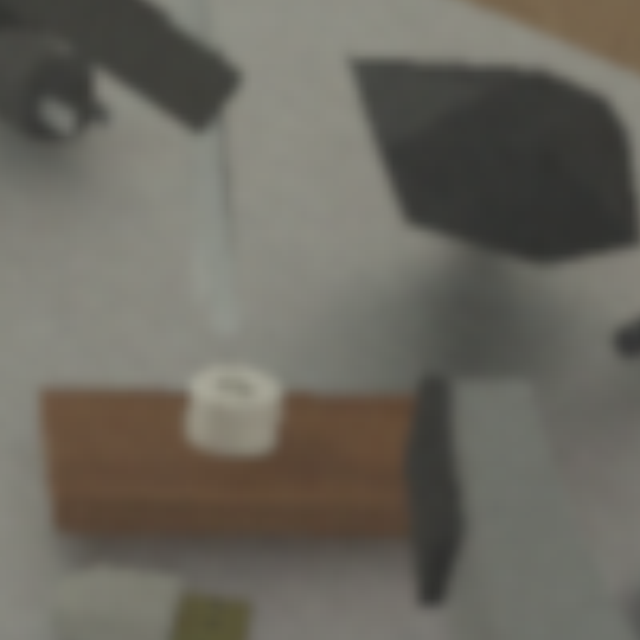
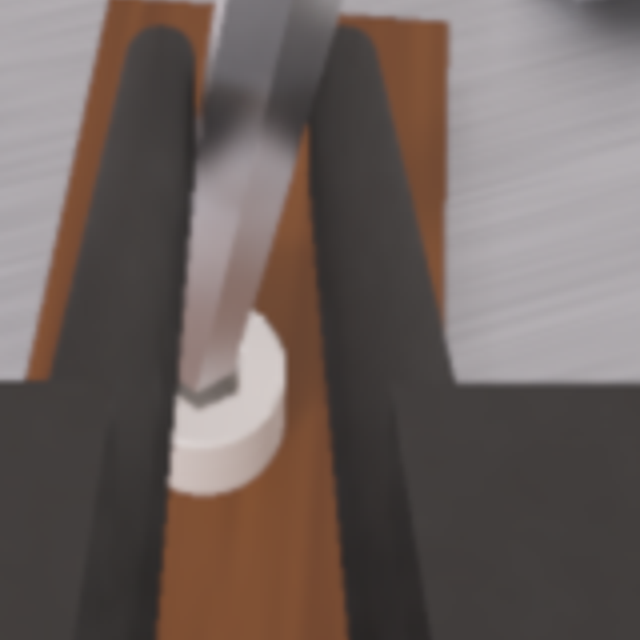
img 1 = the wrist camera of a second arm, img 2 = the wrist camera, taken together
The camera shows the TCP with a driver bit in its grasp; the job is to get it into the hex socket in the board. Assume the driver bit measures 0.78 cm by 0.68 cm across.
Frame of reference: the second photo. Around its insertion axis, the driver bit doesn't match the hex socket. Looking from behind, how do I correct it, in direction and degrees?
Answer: Clockwise by 5.9°
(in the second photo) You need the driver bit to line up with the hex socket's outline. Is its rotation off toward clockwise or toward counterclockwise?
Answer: It's off toward counterclockwise.
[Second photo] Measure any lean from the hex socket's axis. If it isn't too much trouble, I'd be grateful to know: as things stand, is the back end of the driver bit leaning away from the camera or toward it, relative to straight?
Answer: Toward
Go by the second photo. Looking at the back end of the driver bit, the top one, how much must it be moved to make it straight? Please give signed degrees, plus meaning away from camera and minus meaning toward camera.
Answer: +11.5°
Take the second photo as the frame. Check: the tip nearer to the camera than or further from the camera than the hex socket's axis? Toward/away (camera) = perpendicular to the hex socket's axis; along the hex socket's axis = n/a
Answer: nearer
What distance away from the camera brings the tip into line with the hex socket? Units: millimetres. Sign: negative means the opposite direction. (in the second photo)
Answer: 4.5
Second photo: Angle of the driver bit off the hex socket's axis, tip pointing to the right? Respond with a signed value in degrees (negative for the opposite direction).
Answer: -5.0
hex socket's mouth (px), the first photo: x=237, y=385
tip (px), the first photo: x=219, y=328
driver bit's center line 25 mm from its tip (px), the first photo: x=209, y=208
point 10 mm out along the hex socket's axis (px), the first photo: x=242, y=336
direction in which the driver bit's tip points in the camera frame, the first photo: [0.09, 0.81, 0.58]
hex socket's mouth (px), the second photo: x=203, y=366
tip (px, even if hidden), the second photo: x=197, y=350
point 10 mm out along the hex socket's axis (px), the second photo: x=201, y=314
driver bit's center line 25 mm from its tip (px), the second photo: x=219, y=252
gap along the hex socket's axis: 11.4 mm
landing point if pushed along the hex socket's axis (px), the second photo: x=199, y=409
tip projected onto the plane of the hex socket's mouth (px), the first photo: x=213, y=385
